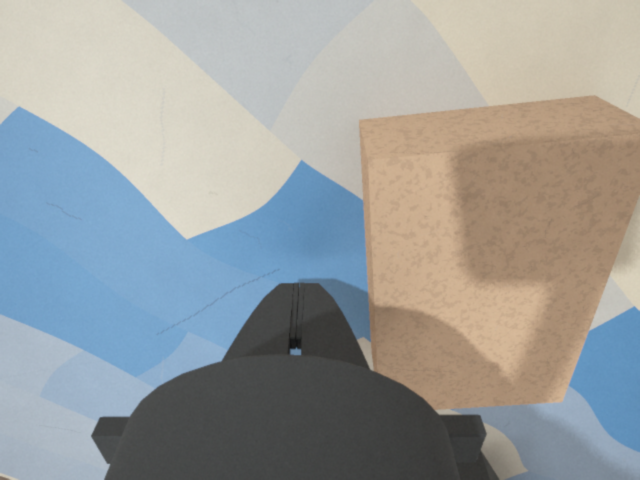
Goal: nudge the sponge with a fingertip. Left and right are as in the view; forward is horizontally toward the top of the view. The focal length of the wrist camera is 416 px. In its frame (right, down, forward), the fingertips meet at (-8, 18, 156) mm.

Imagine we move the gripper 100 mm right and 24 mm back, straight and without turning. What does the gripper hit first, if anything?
The sponge
